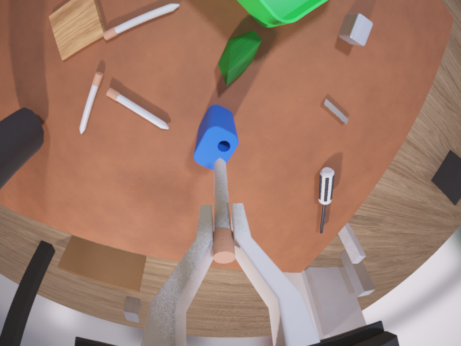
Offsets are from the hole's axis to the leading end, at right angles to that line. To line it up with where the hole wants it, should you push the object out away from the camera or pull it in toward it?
Push out

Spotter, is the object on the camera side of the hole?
Yes

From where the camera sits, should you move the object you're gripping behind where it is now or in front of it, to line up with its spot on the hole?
Behind

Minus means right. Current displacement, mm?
4 mm

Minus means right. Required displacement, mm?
-4 mm
